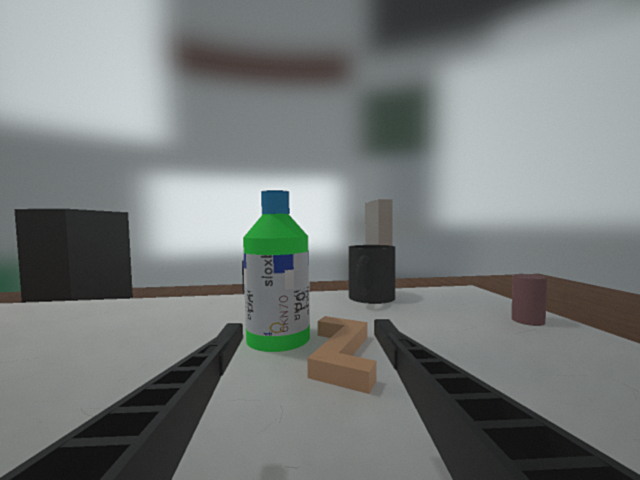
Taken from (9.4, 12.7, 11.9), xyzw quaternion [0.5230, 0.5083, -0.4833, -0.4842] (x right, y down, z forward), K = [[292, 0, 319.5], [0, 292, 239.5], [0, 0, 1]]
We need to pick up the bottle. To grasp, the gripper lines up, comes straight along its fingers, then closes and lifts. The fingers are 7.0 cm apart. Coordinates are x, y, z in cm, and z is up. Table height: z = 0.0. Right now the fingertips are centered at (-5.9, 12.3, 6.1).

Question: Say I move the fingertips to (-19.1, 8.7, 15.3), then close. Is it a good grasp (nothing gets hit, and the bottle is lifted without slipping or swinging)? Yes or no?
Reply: No

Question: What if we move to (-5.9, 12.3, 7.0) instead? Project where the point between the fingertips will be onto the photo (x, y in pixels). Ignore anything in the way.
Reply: (308, 311)

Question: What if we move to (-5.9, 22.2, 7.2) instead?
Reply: (491, 306)

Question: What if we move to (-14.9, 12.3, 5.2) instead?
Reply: (311, 301)

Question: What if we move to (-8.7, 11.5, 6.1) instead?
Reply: (297, 313)

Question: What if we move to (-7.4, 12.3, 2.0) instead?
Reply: (310, 386)

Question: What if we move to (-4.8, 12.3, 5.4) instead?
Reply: (308, 351)

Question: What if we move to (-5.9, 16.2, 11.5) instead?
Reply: (381, 227)
